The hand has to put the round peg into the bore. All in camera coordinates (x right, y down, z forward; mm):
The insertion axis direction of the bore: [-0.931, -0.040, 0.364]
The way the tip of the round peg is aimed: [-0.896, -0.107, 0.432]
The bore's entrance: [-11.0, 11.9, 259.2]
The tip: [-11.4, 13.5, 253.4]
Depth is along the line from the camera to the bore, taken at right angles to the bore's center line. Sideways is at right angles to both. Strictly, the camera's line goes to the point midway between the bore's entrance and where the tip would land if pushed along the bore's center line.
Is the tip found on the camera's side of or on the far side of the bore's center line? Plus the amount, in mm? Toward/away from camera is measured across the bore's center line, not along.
5.4 mm to the camera's side

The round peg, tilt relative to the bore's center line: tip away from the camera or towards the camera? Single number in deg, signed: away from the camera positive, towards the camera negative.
+4

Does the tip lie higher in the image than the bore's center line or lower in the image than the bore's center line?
Lower

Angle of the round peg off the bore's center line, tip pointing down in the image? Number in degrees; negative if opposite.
-4
